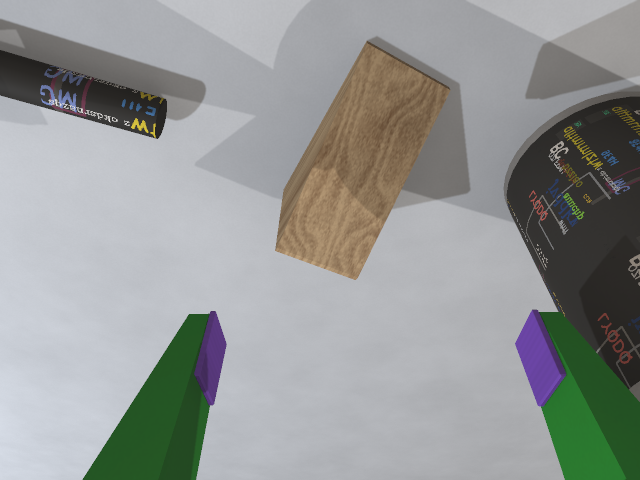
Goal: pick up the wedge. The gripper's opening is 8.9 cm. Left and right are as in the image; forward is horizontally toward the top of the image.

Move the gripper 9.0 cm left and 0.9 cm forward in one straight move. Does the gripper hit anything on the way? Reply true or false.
false

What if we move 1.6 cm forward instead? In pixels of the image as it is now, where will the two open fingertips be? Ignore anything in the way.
[212, 295] and [542, 293]

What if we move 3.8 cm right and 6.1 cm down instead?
[343, 203] and [567, 200]

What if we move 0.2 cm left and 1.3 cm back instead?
[222, 351] and [501, 351]

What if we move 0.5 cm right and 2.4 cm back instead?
[248, 368] and [514, 368]

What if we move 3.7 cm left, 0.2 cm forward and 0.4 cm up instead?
[93, 333] and [400, 333]

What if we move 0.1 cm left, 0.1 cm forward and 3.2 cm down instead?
[236, 251] and [491, 249]
